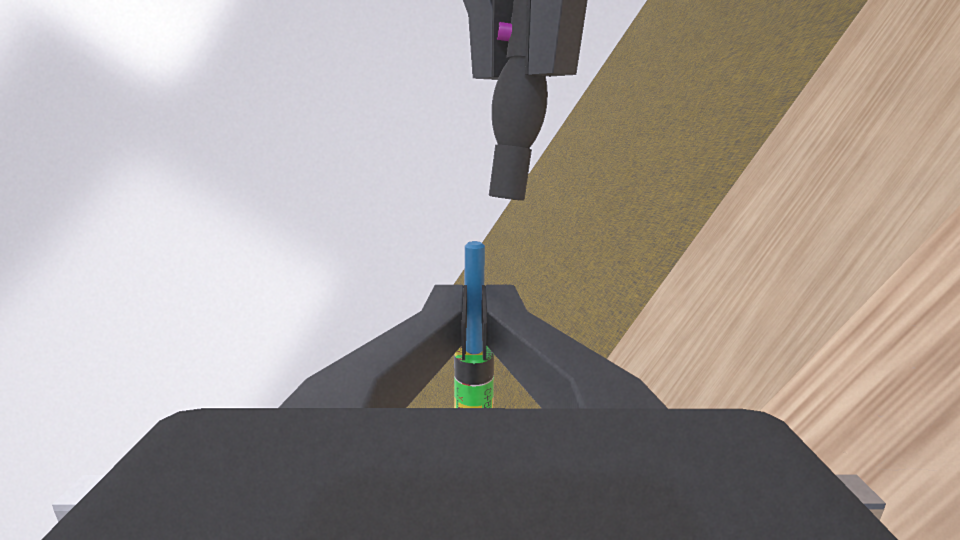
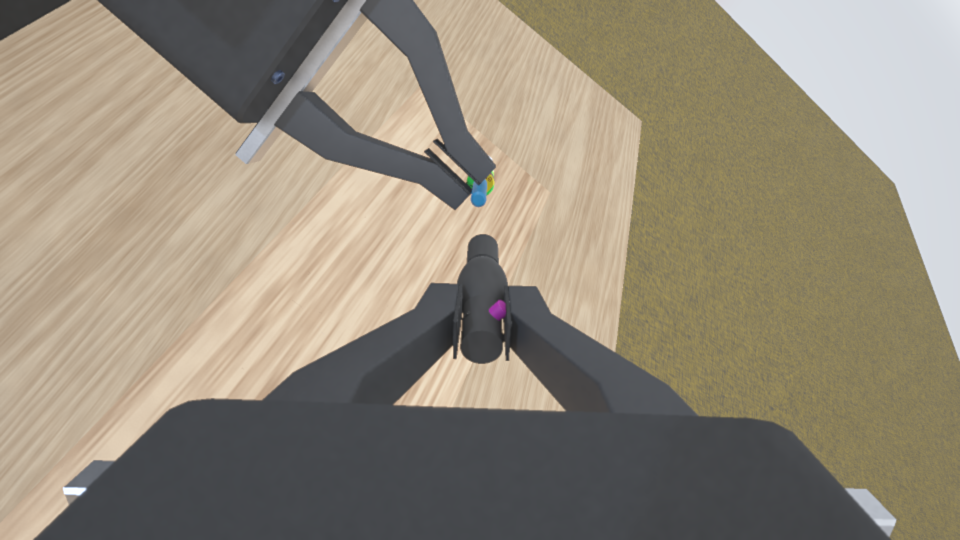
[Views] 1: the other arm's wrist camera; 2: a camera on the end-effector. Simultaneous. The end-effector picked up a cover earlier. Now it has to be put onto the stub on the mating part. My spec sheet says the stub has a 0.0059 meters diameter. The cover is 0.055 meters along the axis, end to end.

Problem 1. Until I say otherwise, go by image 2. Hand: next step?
Swing the cover's rear end 10 degrees up in the image, pivoting on its leading end. Move the cover 1.8 mm left and 14.8 mm up in the image. Then guide it straight on.
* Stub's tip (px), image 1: (474, 243)
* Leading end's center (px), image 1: (506, 198)
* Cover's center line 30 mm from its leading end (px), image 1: (520, 93)
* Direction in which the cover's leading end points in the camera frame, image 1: [-0.13, 0.97, 0.20]
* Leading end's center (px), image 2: (482, 247)
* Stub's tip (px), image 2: (478, 200)
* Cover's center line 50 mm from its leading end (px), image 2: (481, 335)
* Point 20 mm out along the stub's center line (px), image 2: (476, 212)
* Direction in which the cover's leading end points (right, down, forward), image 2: [0.01, -0.51, 0.86]
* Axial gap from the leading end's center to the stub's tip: 10.8 mm
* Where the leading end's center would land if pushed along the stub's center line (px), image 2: (483, 238)
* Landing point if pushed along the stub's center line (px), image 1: (505, 233)
